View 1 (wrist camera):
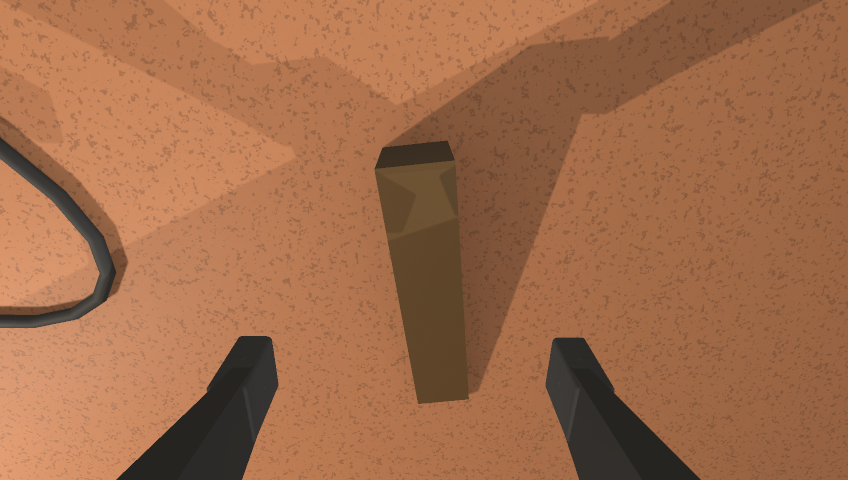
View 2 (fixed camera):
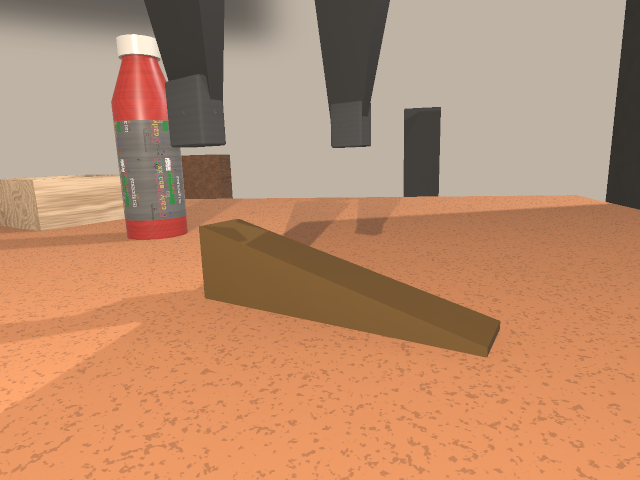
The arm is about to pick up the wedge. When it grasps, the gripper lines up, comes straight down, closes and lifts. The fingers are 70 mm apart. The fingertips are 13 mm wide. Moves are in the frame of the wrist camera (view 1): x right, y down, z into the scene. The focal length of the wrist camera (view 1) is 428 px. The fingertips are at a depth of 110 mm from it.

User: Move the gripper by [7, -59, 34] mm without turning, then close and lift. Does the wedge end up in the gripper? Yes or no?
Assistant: Yes
